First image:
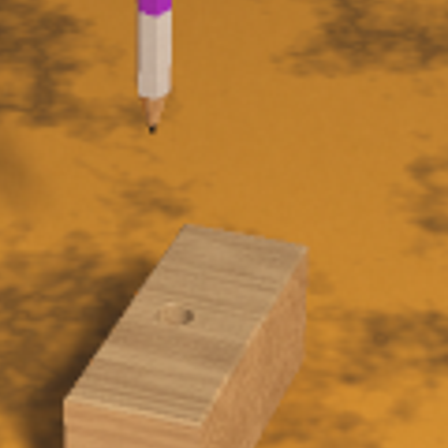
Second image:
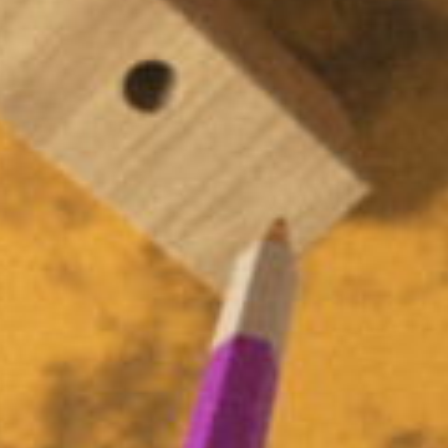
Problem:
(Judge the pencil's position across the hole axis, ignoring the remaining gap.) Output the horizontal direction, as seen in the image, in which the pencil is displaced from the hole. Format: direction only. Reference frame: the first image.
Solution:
left
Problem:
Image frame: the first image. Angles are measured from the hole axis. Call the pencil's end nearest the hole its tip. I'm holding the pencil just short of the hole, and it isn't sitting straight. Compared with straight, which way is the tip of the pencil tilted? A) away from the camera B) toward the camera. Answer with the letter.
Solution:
A
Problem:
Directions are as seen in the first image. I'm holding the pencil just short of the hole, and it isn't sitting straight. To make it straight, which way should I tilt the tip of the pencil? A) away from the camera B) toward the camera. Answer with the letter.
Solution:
B
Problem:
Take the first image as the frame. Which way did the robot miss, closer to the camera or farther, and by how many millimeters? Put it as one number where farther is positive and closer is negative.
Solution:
+13.6 mm
